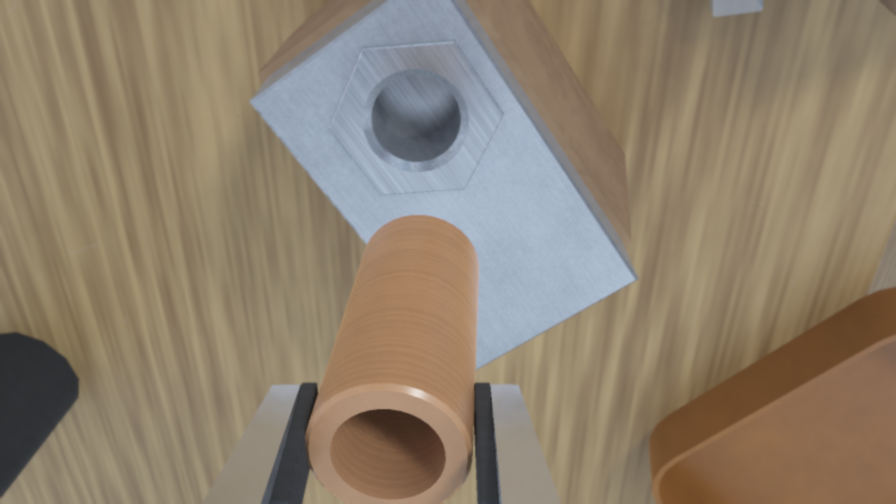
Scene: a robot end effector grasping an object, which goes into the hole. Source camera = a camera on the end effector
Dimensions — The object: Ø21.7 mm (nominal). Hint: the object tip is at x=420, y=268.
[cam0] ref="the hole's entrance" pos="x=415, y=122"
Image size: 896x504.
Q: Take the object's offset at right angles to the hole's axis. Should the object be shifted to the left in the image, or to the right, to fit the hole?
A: It should be shifted to the left.
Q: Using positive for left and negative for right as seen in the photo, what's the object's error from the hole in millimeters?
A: -3.7 mm
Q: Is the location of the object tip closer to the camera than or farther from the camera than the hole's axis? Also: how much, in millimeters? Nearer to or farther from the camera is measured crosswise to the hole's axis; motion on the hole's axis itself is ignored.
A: 9.2 mm farther
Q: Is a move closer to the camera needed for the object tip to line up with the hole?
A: yes
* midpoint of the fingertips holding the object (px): x=396, y=400
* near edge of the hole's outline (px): x=419, y=77
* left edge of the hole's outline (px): x=370, y=117
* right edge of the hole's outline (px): x=460, y=126
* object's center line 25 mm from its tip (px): x=407, y=342
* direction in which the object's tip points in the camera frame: [0.05, -0.45, 0.89]
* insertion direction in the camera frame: [0.00, -0.45, 0.89]
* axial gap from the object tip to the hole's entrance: 57.9 mm
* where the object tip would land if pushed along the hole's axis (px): x=427, y=158
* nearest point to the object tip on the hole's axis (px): x=404, y=221
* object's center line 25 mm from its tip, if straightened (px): x=415, y=343
